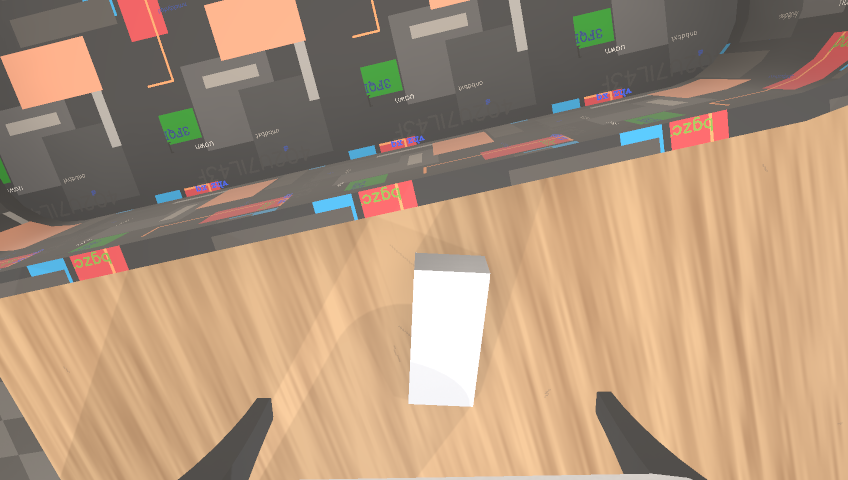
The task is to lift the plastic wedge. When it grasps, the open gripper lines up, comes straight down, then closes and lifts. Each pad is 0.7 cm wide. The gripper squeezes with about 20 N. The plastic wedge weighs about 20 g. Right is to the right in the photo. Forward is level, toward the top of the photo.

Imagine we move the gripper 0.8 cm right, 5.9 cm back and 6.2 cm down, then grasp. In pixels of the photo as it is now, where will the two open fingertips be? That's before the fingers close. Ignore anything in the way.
(341, 444) and (559, 440)

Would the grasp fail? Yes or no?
Yes

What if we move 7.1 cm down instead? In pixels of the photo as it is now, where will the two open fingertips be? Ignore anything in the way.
(318, 307) and (544, 303)

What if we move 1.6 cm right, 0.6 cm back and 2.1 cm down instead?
(339, 387) and (624, 382)

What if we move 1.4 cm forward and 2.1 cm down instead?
(286, 329) and (579, 323)

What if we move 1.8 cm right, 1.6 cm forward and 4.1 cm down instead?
(352, 301) and (617, 295)

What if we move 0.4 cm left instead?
(258, 407) and (582, 401)

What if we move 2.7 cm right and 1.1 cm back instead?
(369, 440) and (687, 434)

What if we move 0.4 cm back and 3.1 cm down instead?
(297, 366) and (568, 360)

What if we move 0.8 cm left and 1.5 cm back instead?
(249, 453) and (564, 447)
